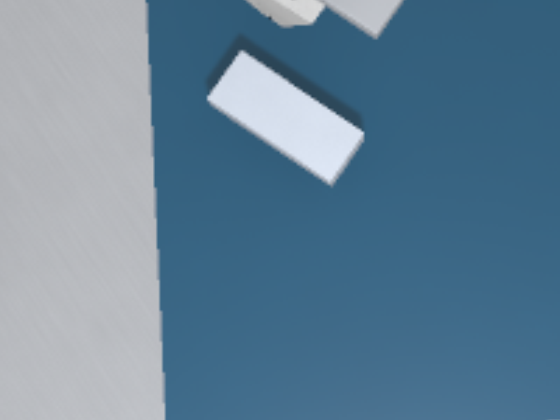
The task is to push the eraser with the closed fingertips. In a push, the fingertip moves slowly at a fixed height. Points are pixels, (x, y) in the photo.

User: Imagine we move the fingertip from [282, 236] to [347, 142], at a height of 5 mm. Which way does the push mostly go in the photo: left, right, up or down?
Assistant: up

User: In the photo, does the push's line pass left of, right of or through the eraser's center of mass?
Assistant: Right of it

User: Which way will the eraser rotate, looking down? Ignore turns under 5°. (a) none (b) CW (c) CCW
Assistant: c
